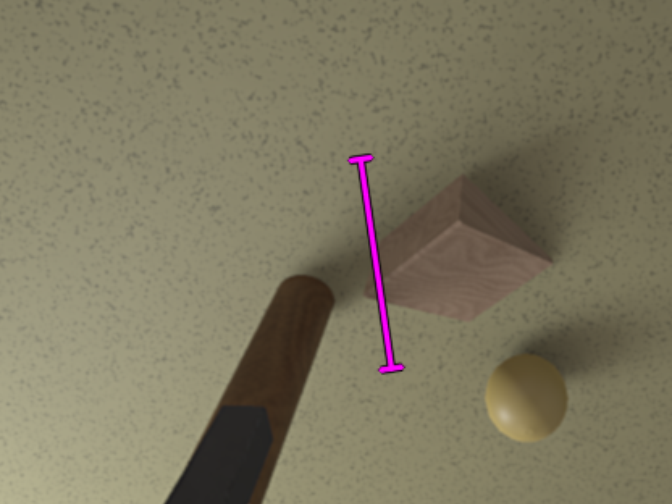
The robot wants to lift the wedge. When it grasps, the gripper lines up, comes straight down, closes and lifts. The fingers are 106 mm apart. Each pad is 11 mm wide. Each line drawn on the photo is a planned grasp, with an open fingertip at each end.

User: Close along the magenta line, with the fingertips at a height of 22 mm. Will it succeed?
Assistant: No
